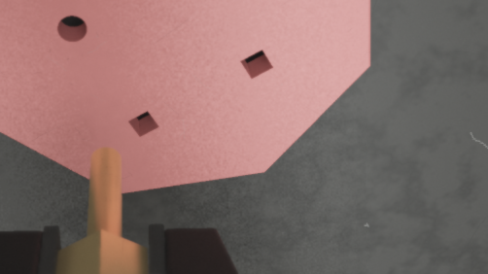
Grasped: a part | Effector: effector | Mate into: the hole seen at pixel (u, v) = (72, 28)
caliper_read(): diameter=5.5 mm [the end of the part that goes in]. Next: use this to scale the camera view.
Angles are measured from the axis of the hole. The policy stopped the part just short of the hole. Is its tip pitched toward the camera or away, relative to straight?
Its tip is pitched away from the camera.
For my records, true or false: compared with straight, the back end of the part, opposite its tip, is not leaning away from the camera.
True
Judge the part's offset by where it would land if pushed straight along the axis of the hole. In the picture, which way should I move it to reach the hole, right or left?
left
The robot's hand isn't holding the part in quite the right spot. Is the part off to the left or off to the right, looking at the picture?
It's off to the right.
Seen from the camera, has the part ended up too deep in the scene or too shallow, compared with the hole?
Too deep
